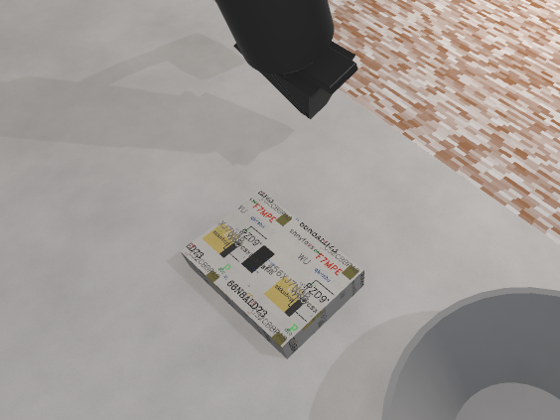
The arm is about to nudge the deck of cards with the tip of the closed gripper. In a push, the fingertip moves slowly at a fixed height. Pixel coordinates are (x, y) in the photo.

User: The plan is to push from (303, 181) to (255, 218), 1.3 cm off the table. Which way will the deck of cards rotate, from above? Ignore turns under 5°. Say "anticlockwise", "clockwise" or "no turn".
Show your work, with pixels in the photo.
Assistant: In the photo, it goes mostly left.
The center of mass is at (273, 268). Projected to the push's height, it's at (272, 264).
The push's line passes above the center of mass.
Pushing left, above the center of mass, turns it counterclockwise.
Answer: anticlockwise
